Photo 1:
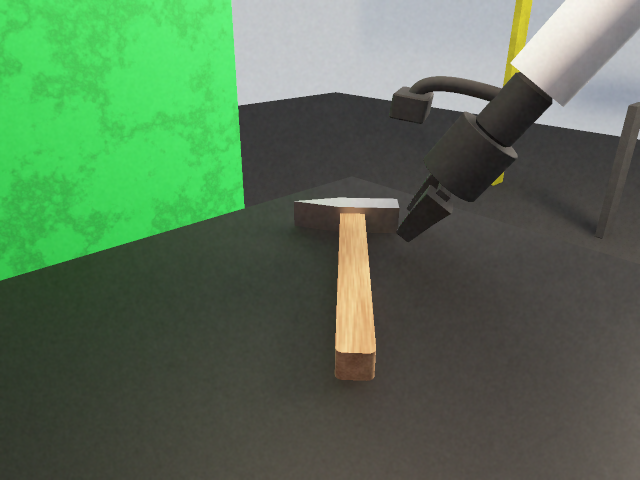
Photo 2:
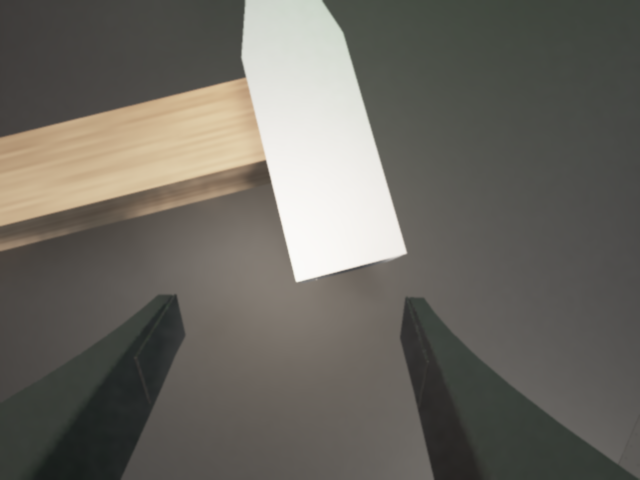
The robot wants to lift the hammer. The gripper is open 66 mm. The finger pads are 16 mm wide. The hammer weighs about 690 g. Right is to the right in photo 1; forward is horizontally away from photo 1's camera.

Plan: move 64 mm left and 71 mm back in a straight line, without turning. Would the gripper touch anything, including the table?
Yes.
